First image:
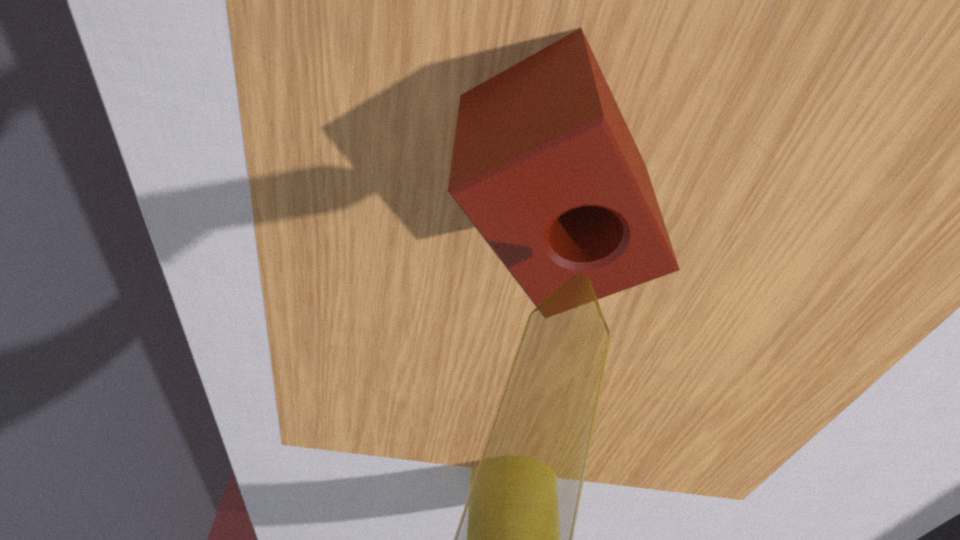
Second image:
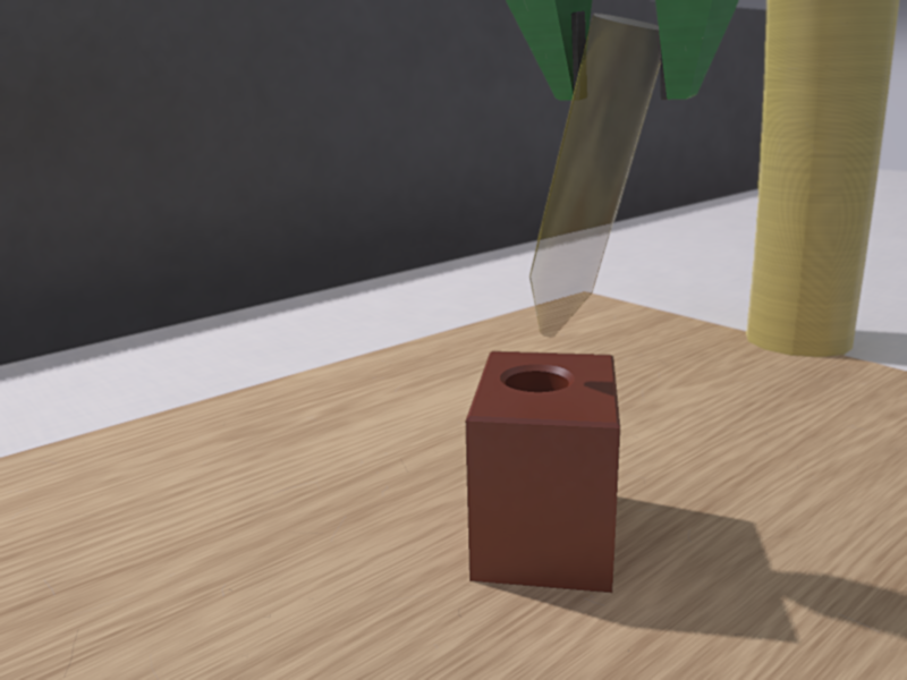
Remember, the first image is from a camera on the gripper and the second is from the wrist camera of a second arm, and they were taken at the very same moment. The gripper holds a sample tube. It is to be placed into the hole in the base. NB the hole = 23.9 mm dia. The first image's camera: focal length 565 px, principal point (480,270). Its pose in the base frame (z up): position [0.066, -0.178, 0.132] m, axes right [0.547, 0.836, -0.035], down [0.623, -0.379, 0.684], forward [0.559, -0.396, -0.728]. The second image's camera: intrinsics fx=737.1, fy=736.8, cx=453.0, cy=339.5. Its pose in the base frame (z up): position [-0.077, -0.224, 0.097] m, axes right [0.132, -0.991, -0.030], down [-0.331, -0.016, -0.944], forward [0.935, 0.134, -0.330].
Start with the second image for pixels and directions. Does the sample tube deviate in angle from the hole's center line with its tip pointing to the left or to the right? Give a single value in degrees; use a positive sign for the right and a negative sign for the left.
-13

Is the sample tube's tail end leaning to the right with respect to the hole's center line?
Yes

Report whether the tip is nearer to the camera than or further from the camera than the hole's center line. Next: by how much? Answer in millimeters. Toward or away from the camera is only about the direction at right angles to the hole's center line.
0 mm

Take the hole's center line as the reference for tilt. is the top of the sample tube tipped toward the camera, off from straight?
yes

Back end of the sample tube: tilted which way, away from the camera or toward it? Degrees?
Toward the camera, 9°

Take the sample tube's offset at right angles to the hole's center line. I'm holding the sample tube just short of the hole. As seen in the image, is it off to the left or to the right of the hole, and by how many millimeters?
To the right, 4 mm

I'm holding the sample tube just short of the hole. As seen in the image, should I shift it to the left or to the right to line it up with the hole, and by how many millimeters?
To the left, 4 mm

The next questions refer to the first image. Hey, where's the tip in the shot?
(580,281)

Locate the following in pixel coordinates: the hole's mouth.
(586,239)

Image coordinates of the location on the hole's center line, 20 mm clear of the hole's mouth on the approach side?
(593,283)

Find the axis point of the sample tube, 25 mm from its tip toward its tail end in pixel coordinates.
(564,343)

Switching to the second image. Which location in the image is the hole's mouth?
(536,377)

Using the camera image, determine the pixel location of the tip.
(547,333)

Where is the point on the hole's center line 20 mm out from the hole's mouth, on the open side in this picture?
(537,326)

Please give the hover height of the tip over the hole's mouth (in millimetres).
18 mm

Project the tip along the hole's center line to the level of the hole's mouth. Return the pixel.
(546,378)

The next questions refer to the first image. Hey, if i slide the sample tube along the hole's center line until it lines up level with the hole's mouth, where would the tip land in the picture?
(575,243)

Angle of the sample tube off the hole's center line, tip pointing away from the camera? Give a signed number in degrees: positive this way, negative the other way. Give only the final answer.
+4

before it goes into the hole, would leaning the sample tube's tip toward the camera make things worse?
no

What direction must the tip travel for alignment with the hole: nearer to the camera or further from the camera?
Nearer
